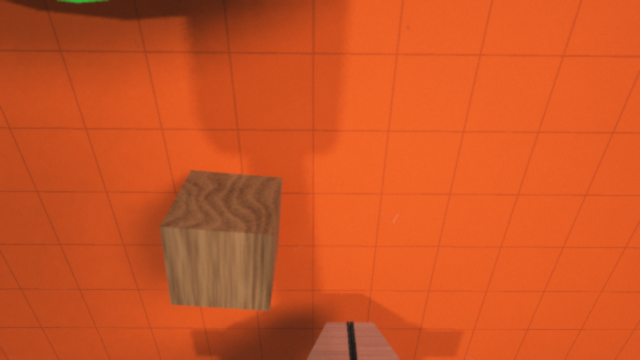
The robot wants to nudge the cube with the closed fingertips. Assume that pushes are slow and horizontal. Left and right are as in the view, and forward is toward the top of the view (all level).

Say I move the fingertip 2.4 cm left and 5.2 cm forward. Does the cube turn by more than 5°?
Yes.

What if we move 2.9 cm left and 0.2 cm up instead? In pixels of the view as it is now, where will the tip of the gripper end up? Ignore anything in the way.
(252, 344)

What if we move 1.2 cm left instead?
(307, 338)

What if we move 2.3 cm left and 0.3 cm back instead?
(270, 345)
